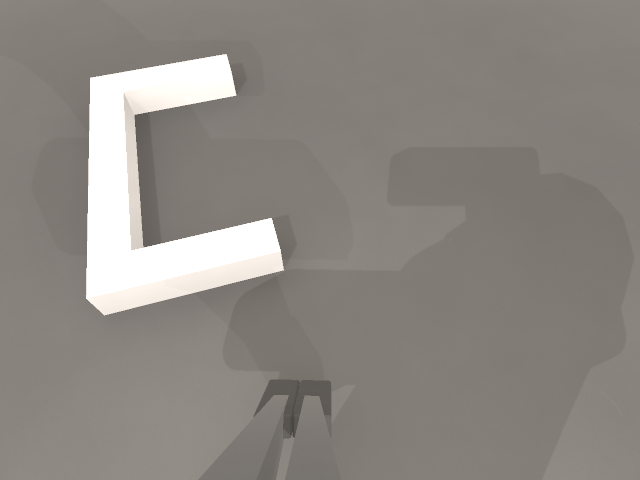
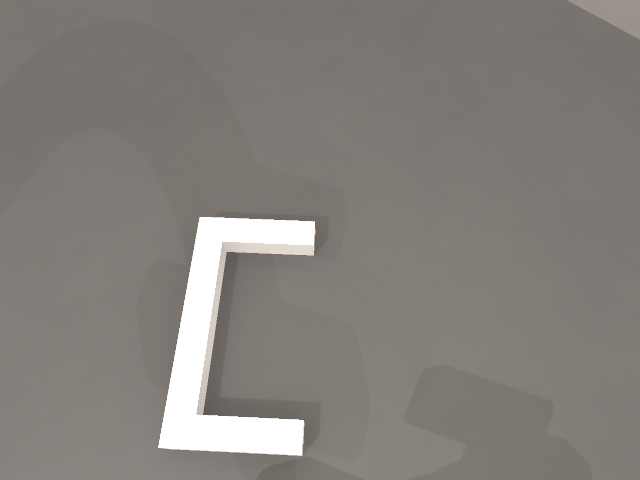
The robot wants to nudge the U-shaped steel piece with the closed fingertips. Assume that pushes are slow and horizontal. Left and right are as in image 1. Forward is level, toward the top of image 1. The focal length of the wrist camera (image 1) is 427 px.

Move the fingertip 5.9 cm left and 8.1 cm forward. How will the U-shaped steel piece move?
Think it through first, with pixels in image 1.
The push goes from [300, 389] to [178, 210].
In image 1, it goes mostly up.
The center of mass is at [151, 167].
The push's line passes through the center of mass.
Pushing up, through the center of mass, slides it with almost no turn.
Answer: It slides along with almost no turn.
